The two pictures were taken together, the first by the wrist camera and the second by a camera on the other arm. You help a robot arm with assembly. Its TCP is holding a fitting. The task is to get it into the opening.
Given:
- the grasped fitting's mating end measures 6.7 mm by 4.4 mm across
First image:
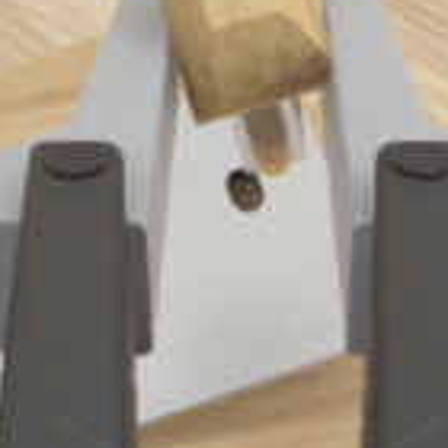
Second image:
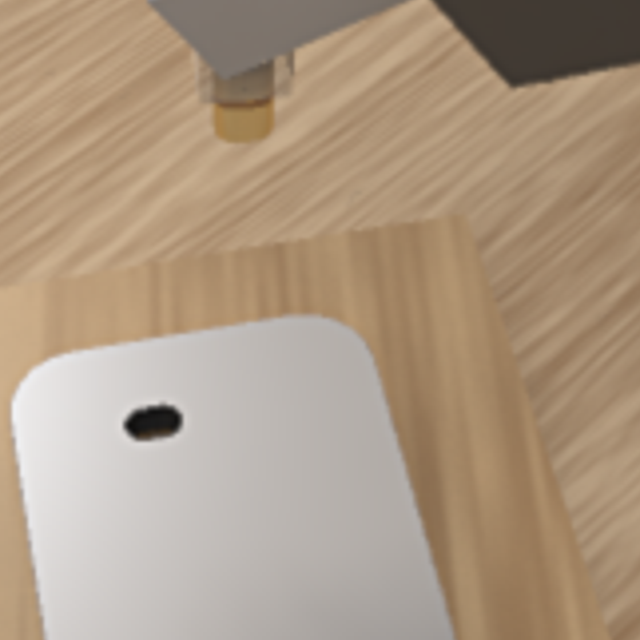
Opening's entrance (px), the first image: (245, 189)
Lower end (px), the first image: (270, 151)
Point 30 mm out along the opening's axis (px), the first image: (244, 121)
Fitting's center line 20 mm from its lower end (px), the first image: (257, 91)
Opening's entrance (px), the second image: (153, 422)
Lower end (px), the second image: (243, 128)
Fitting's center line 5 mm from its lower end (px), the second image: (243, 99)
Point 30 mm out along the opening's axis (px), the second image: (137, 273)
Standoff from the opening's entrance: 53.2 mm
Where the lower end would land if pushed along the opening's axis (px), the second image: (255, 414)
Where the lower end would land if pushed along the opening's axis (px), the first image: (265, 266)

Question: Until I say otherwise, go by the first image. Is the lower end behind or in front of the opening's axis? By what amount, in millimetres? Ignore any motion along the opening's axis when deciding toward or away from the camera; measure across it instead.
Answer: 13.0 mm in front

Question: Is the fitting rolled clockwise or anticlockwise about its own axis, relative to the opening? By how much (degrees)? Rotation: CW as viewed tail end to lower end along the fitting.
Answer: 4° clockwise

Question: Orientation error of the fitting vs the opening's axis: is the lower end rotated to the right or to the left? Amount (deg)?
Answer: 5° right

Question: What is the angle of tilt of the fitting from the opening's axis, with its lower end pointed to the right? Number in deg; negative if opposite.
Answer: +5

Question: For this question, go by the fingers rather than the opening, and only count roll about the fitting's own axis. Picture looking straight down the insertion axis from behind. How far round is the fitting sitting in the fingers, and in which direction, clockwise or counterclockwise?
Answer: 16° counterclockwise

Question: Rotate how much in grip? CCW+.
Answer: -16°

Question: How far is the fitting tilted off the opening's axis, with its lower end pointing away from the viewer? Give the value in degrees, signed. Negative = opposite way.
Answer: +2

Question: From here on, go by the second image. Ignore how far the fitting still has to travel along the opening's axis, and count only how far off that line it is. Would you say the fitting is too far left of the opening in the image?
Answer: No
